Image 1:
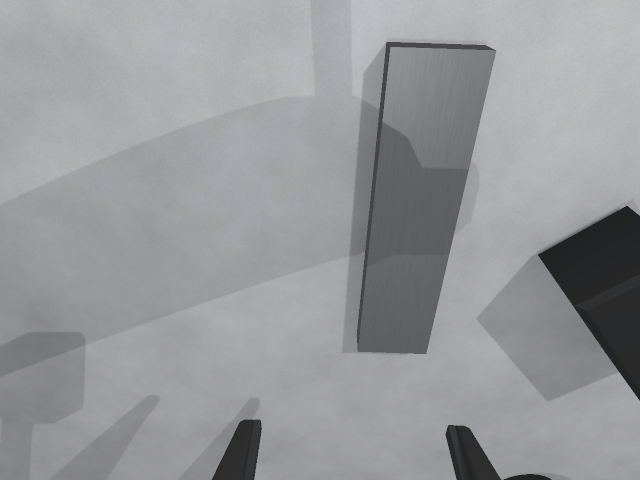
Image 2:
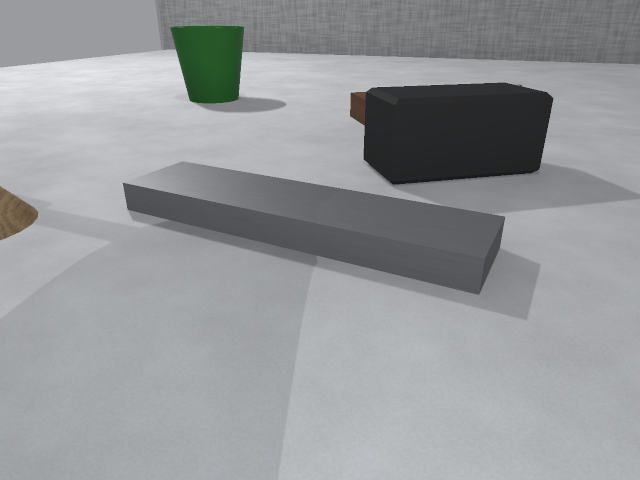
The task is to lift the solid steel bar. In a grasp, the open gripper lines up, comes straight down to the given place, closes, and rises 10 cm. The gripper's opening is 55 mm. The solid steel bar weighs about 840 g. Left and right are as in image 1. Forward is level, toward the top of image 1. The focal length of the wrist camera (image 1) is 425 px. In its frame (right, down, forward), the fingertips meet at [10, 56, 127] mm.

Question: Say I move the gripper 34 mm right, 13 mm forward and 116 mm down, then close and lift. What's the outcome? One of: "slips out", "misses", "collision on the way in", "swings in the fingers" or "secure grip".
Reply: secure grip
